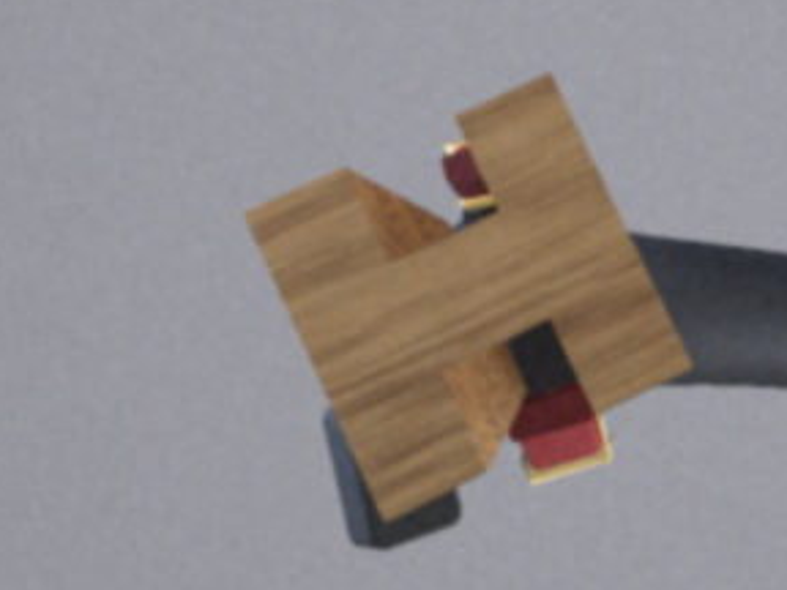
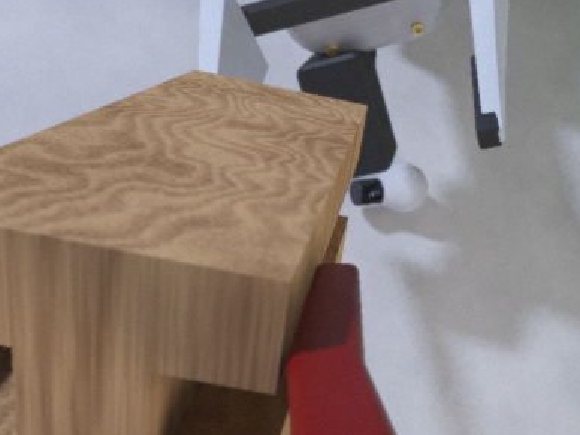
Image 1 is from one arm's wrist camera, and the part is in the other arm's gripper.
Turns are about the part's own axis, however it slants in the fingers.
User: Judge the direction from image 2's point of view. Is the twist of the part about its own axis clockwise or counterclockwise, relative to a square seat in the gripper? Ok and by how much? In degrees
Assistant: Clockwise, 11 degrees
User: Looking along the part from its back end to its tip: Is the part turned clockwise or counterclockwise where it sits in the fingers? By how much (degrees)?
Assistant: Clockwise, 11 degrees
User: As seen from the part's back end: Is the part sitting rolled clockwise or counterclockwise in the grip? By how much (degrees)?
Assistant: Clockwise, 11 degrees
